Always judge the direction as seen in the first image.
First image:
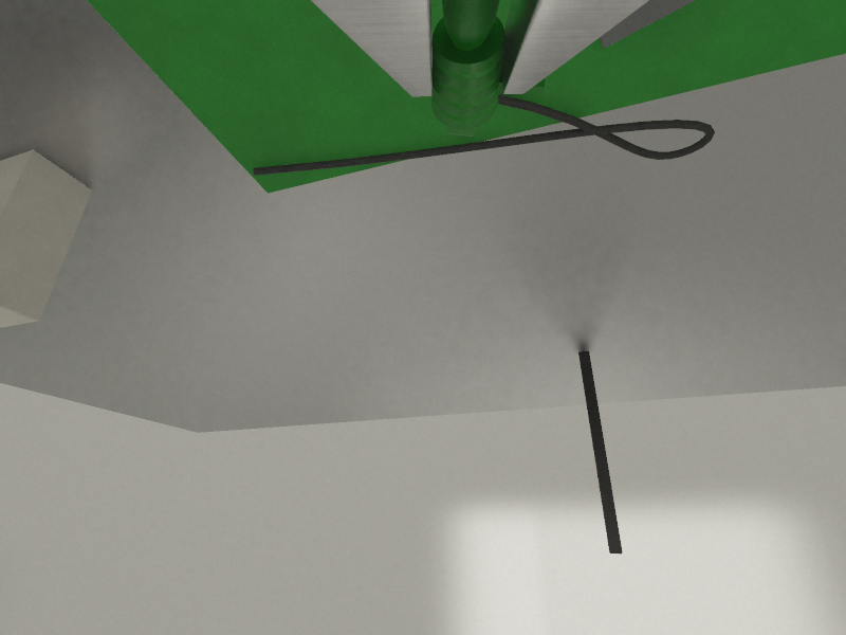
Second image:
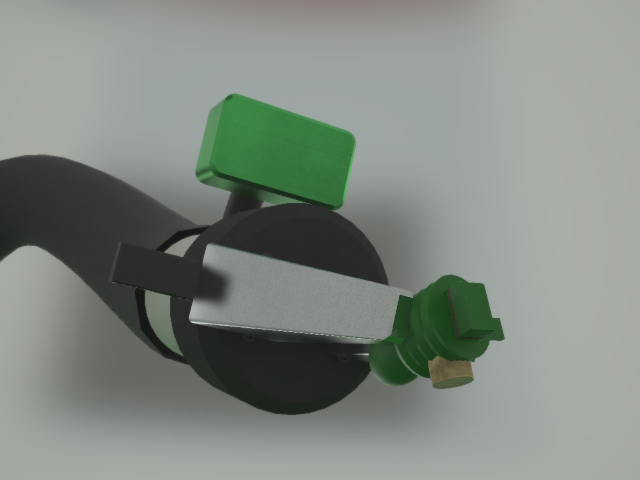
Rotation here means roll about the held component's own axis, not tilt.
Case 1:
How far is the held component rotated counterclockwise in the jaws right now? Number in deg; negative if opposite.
-11
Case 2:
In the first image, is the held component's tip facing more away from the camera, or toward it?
away
